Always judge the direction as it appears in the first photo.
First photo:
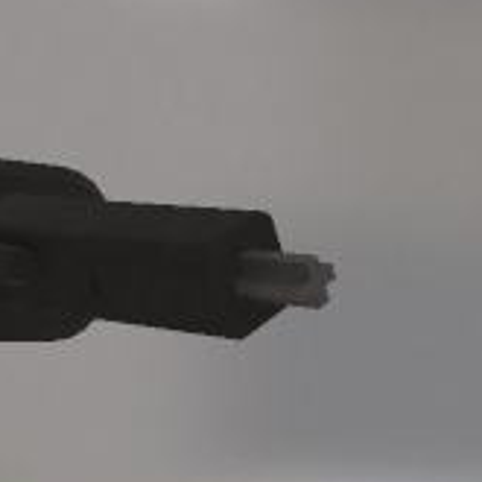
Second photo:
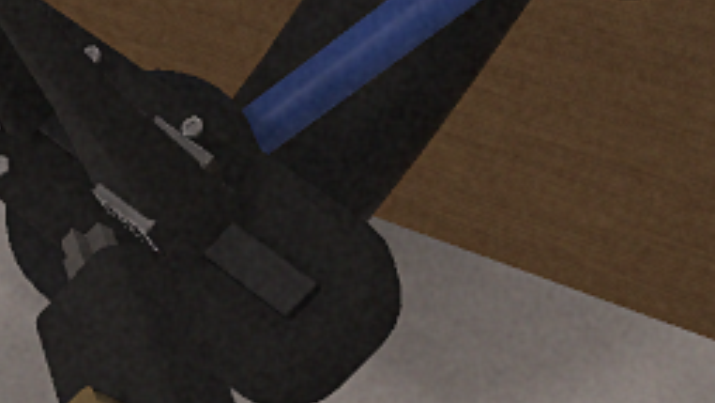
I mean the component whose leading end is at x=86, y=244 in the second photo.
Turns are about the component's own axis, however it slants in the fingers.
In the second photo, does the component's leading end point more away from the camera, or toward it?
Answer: away
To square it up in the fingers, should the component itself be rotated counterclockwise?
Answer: no
